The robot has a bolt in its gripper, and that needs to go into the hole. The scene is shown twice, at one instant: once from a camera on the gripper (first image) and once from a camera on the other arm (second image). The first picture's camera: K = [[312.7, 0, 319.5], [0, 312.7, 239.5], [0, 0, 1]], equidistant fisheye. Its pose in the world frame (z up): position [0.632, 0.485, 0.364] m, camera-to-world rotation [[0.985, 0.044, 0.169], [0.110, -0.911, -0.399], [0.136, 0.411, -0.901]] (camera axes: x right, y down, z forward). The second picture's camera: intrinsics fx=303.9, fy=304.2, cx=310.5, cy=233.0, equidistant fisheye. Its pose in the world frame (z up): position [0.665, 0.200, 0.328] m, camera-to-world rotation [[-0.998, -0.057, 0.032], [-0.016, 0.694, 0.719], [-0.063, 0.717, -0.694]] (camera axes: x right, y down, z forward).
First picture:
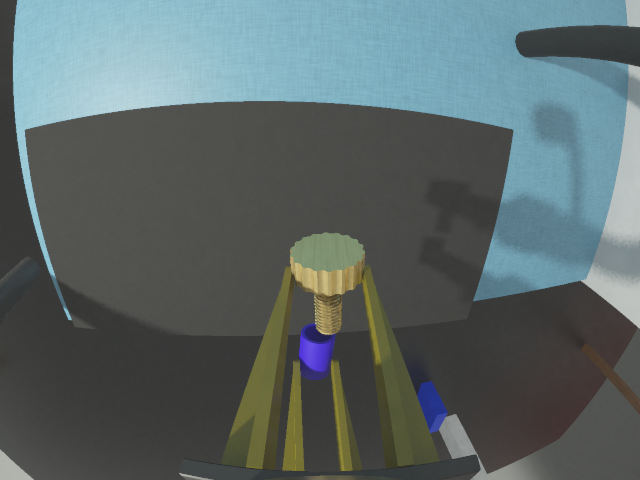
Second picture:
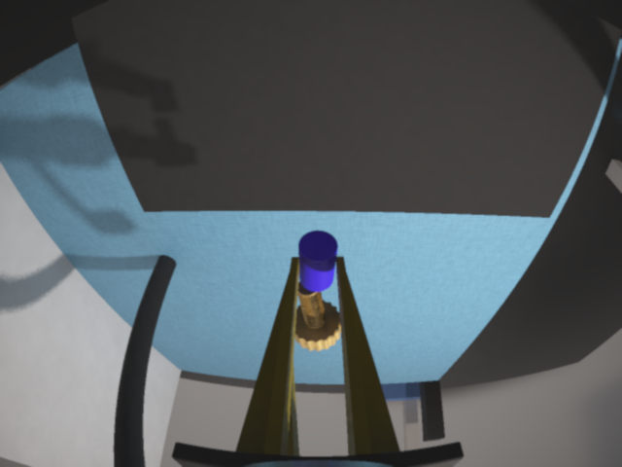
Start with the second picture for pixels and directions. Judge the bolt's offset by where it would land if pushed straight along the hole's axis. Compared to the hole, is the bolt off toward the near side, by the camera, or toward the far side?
Toward the near side, 3 mm.
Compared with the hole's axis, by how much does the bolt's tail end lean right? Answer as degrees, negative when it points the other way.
8
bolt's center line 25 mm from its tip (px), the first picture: [328, 294]
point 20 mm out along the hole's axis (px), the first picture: [321, 306]
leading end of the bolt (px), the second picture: [307, 286]
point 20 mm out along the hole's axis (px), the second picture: [315, 292]
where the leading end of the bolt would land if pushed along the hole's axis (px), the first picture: [327, 335]
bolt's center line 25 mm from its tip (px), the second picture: [312, 308]
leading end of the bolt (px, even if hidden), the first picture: [328, 326]
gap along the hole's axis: 8 mm
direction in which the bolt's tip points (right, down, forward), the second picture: [-0.13, -0.75, -0.65]
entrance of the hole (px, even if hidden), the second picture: [316, 276]
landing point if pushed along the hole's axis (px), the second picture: [308, 280]
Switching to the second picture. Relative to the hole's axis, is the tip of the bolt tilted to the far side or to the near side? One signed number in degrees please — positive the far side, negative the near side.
8
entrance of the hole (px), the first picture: [318, 333]
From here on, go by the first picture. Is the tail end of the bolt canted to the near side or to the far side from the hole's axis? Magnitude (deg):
10° to the near side
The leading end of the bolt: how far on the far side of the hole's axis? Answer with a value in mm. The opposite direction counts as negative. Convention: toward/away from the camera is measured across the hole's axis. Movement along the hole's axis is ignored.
-1
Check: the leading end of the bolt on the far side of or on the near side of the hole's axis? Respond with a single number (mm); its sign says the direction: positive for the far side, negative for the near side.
-1
